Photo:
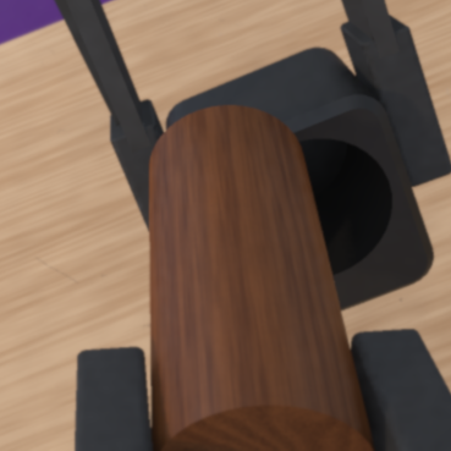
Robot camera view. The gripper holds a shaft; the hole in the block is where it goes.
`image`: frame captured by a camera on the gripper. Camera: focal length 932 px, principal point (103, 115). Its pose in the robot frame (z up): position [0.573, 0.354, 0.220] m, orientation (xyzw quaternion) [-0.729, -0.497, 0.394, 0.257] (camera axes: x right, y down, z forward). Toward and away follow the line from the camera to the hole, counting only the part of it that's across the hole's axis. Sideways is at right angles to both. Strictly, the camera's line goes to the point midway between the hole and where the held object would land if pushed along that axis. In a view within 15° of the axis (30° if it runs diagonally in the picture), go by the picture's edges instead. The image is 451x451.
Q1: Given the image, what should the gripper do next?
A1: Tilt the shaft's back end 9 degrees to the right and 10 degrees toward the viewer, pivoting on its tip. Shift the shaft 12.0 mm to the right and 17.6 mm away from the viewer. Then guide it straight in.

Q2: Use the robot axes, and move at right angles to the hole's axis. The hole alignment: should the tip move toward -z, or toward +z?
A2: -z

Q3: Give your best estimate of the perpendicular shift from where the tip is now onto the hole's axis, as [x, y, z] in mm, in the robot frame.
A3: [5.1, 13.4, -15.8]

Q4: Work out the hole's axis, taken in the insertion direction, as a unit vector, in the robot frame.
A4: [-0.97, 0.09, -0.24]
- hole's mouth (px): (314, 210)
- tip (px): (226, 169)
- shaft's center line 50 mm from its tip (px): (251, 378)
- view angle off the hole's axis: 30 degrees
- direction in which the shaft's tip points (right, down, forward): [0.04, -0.55, 0.83]
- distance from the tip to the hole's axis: 21.3 mm
